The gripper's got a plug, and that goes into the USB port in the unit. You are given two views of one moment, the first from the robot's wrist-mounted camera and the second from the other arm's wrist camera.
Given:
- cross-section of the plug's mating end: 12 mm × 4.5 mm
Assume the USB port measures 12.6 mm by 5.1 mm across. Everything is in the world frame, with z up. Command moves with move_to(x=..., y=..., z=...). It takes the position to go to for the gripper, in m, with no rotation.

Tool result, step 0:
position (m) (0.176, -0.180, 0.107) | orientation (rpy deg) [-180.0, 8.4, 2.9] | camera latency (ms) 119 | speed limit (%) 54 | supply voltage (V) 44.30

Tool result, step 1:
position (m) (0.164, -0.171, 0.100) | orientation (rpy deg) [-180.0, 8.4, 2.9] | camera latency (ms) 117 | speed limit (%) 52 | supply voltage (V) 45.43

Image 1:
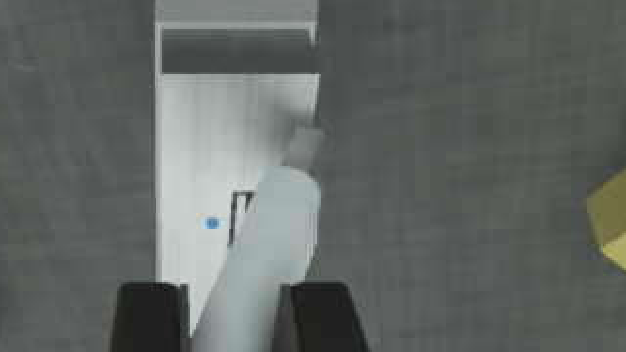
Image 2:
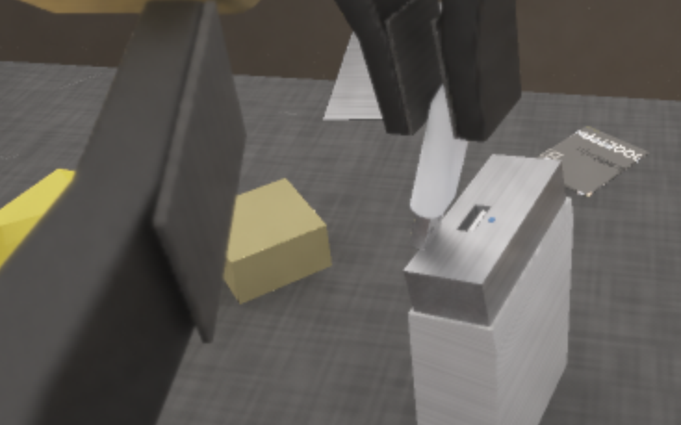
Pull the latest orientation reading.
[-180.0, 8.4, 2.9]
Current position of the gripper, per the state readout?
(0.164, -0.171, 0.100)
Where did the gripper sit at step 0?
(0.176, -0.180, 0.107)
